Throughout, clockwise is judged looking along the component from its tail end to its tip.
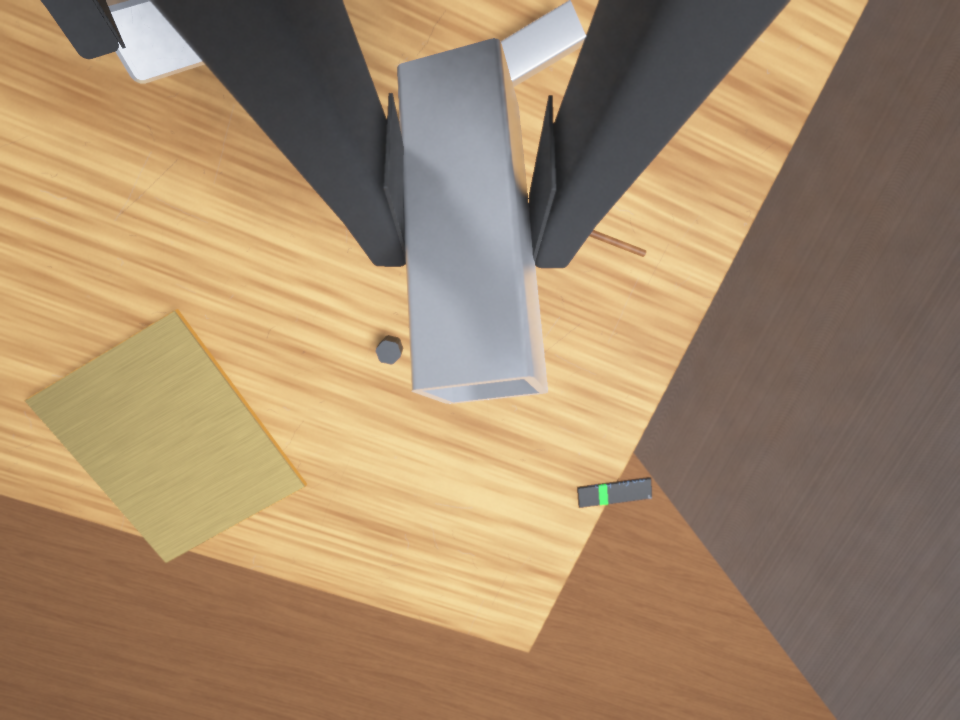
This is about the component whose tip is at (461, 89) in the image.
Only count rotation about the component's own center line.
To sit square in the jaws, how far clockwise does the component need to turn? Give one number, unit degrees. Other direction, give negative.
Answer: 15
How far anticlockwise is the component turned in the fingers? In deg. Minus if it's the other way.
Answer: 15
